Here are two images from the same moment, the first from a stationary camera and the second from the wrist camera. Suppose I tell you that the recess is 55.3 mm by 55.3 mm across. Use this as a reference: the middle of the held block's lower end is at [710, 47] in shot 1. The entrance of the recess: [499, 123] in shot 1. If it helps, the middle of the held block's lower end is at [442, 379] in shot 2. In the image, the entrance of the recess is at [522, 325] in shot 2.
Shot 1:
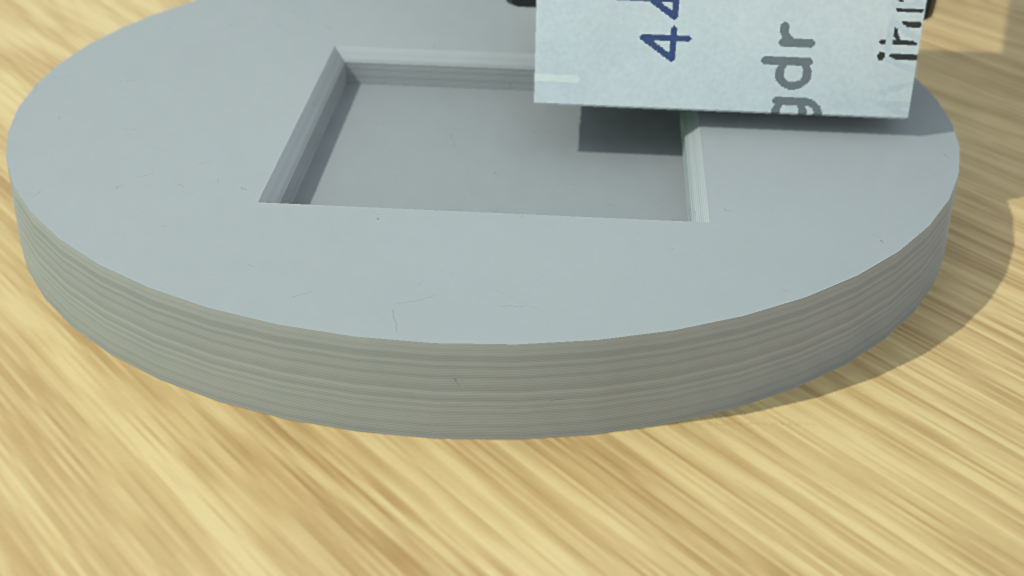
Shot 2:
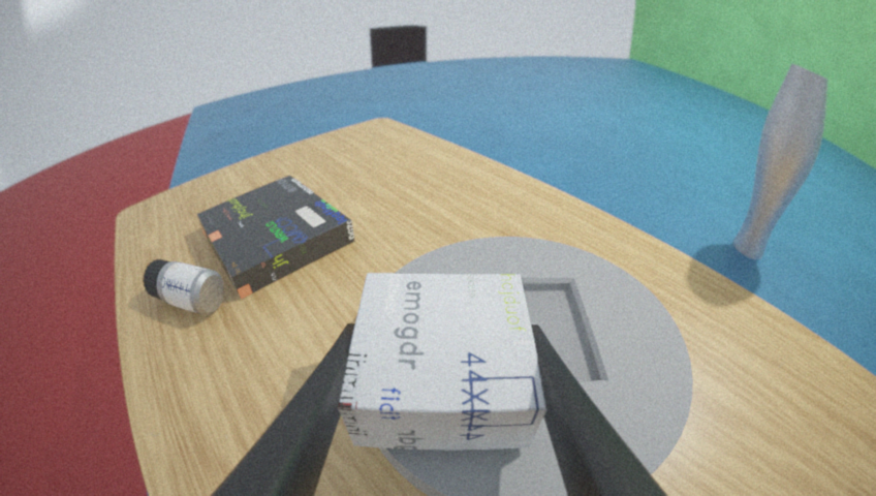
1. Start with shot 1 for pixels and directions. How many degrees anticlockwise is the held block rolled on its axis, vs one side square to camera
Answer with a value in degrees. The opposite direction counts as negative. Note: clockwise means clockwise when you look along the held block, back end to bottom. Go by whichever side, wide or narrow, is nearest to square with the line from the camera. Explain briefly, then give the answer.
Across its bottom, its midline runs from [543, 41] to [879, 54]
Square to the camera, that would run from [544, 36] to [881, 58]
So it's rolled about 4° anticlockwise
Answer: 4
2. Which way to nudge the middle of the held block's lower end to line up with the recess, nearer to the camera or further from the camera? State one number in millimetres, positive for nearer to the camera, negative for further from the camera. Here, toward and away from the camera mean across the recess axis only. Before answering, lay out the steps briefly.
Shot 1: bottom at [710, 47], recess at [499, 123]
Shot 2: bottom at [442, 379], recess at [522, 325]
Let g be the gap along the axis, d the offset away from shot 1's camera, and s the offset to the right in shot 1
s ≈ 32.0 mm
In shot 1 it looks 12.6 mm out along the axis: 0.92 g + 0.39 d - 0.03 s = 12.6
In shot 2 it looks -24.4 mm out along the axis: 0.68 g - 0.7 d - 0.21 s = -24.4
Solving: g = 2.9 mm, d = 28.0 mm
Answer: 28.0
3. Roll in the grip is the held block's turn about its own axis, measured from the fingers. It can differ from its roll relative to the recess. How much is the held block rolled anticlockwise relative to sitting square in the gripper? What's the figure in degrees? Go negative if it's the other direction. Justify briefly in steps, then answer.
Across its bottom, its midline runs from [543, 41] to [879, 54]
Square in the fingers, that would run from [543, 41] to [879, 54]
So it's rolled about 0°
Answer: 0
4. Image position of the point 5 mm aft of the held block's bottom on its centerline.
[713, 18]
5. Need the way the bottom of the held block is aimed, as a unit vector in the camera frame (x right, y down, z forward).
[-0.02, 0.87, 0.50]
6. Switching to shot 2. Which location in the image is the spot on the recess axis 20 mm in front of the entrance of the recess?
[530, 289]
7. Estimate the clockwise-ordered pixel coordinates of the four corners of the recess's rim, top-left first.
[453, 280], [570, 280], [602, 377], [455, 383]
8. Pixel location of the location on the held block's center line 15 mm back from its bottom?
[442, 353]
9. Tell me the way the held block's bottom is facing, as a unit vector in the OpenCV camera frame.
[0.00, 0.80, 0.60]
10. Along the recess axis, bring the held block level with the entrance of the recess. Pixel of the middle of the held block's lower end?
[442, 383]
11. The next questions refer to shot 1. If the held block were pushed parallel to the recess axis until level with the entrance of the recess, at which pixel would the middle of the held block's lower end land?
[709, 64]
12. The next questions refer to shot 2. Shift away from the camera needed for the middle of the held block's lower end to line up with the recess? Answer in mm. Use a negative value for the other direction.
33.0
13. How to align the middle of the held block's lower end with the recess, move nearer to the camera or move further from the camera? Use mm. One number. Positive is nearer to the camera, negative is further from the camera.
-33.0
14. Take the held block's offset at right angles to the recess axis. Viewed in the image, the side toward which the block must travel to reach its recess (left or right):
Right
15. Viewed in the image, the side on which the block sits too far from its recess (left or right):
Left
